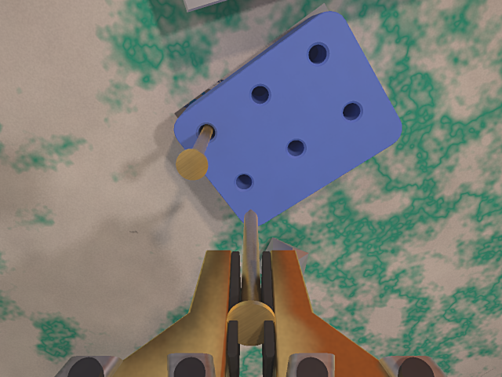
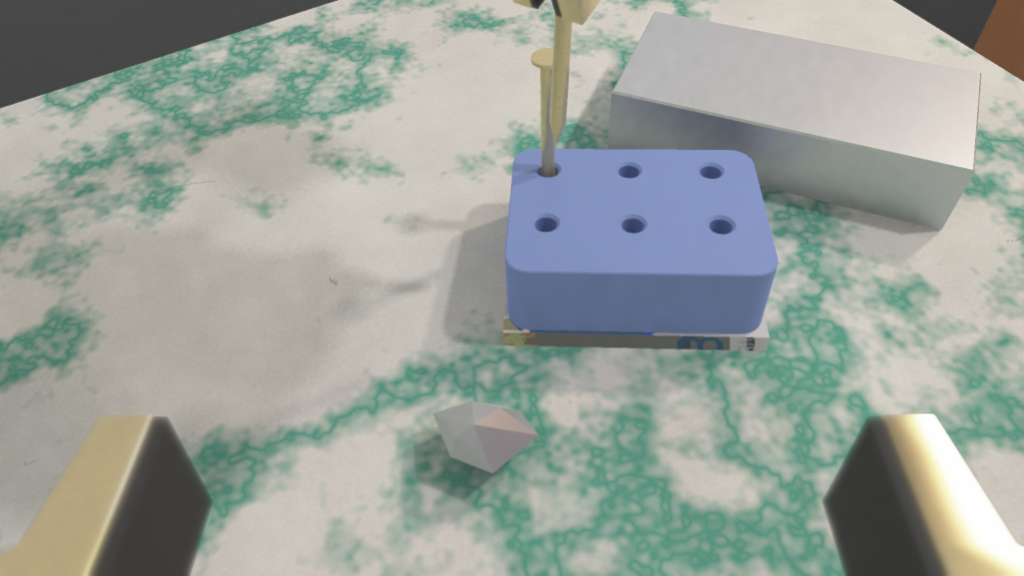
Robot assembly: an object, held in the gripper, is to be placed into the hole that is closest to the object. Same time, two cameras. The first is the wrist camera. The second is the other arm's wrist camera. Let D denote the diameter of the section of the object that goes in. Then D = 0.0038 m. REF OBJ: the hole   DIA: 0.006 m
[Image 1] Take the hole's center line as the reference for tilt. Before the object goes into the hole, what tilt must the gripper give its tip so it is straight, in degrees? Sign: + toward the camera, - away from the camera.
+4°
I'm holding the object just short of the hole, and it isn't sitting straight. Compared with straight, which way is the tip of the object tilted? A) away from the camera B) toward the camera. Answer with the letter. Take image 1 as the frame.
A
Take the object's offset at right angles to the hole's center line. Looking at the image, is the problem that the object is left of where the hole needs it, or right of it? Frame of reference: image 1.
It's right of it.
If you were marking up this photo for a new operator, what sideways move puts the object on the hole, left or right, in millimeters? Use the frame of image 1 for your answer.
Left, 2.5 mm
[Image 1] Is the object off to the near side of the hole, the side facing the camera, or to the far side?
near
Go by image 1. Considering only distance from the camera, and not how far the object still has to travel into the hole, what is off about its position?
It is too close to the camera
